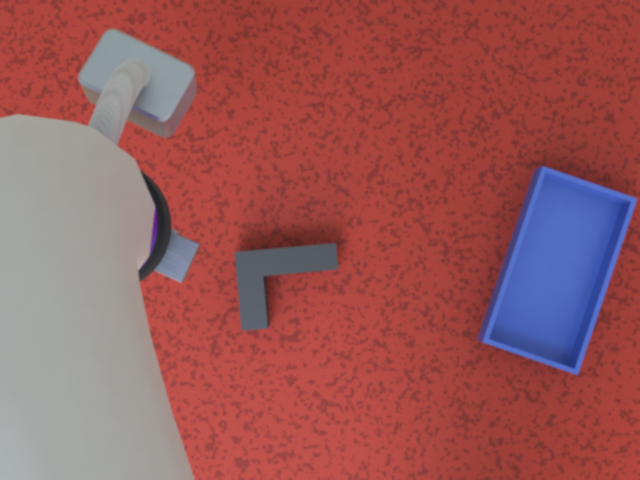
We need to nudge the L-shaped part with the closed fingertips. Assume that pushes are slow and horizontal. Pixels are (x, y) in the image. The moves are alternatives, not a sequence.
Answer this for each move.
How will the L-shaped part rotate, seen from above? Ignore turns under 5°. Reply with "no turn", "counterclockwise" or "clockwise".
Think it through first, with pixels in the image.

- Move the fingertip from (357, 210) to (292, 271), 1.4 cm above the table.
Center of mass: (275, 274)
Looking along the push, its line passes 0.7 cm left of the center of mass.
Pushing on the left turns it clockwise.
Answer: clockwise

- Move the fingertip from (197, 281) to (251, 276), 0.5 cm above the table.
Center of mass: (275, 274)
The line of the push goes through the center of mass.
That leaves almost no lever to turn it.
Answer: no turn

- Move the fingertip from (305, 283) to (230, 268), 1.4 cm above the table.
Center of mass: (275, 274)
Looking along the push, its line passes 0.2 cm left of the center of mass.
The fingertip meets that side 73° from head-on, so it slides along it, and the force ends up left of the center of mass.
That turns it clockwise.
Answer: clockwise

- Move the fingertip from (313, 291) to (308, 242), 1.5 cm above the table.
Center of mass: (275, 274)
Looking along the push, its line passes 2.9 cm right of the center of mass.
Pushing on the right turns it counterclockwise.
Answer: counterclockwise

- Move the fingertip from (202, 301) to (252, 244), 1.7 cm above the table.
Center of mass: (275, 274)
Looking along the push, its line passes 3.1 cm left of the center of mass.
Pushing on the left turns it clockwise.
Answer: clockwise

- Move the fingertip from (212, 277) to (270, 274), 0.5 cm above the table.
Center of mass: (275, 274)
The line of the push goes through the center of mass.
That leaves almost no lever to turn it.
Answer: no turn

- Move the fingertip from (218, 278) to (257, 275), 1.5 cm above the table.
Center of mass: (275, 274)
The line of the push goes through the center of mass.
That leaves almost no lever to turn it.
Answer: no turn

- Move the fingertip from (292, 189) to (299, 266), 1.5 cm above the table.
Center of mass: (275, 274)
Looking along the push, its line passes 2.0 cm left of the center of mass.
Pushing on the left turns it clockwise.
Answer: clockwise
